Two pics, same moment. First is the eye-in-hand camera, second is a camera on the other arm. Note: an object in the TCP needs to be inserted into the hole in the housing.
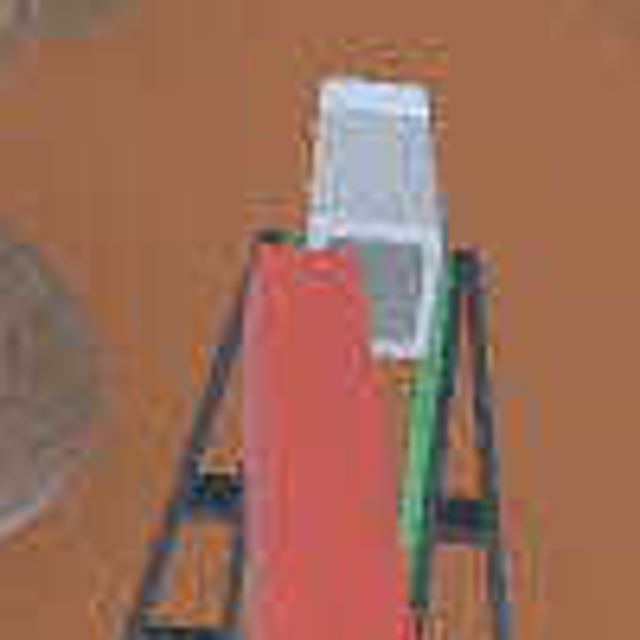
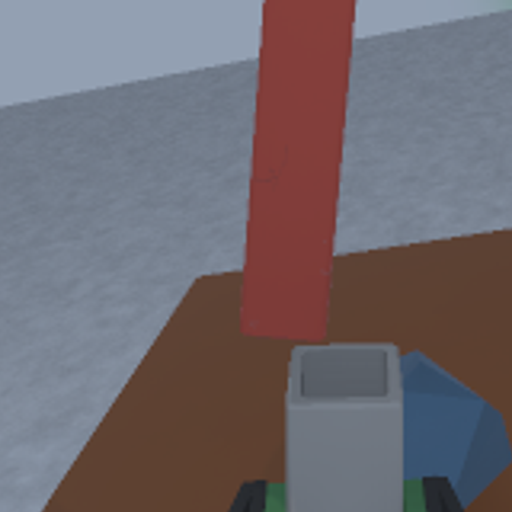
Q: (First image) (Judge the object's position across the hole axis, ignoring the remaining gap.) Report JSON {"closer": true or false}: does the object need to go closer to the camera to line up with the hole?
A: {"closer": false}
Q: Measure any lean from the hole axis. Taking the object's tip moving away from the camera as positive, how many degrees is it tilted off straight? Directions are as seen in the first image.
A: -6.5°
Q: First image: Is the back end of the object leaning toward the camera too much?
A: No
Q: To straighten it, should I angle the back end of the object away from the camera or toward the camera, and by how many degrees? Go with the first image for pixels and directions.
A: Toward the camera, 6.5 degrees
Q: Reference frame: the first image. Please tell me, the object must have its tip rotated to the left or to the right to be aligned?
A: To the right.
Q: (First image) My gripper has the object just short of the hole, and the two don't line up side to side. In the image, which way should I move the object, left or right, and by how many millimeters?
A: Right, 6.6 mm
